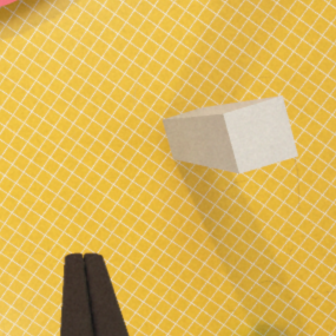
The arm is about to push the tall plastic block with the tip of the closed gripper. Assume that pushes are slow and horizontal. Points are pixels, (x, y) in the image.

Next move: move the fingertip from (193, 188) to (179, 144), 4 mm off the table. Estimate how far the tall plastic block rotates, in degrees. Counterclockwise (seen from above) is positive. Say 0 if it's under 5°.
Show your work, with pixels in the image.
In the image, it goes mostly up.
The center of mass is at (216, 134). Projected to the push's height, it's at (188, 133).
The push's line passes left of the center of mass.
Pushing up, left of the center of mass, turns it clockwise.
Answer: -23
